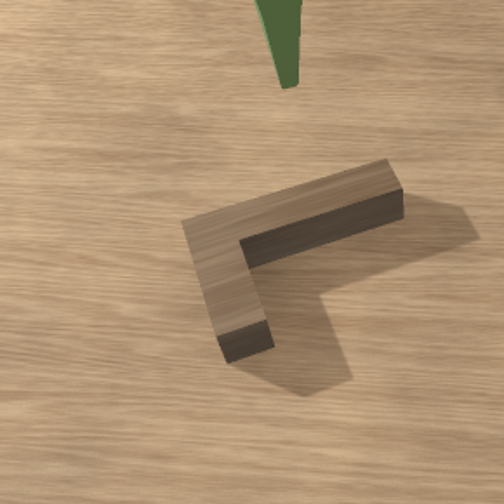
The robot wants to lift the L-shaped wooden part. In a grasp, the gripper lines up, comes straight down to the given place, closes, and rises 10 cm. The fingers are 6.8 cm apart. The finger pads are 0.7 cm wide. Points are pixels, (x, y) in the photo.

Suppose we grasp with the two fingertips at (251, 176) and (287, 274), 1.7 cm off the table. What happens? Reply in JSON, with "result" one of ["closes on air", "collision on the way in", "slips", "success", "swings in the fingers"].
{"result": "success"}
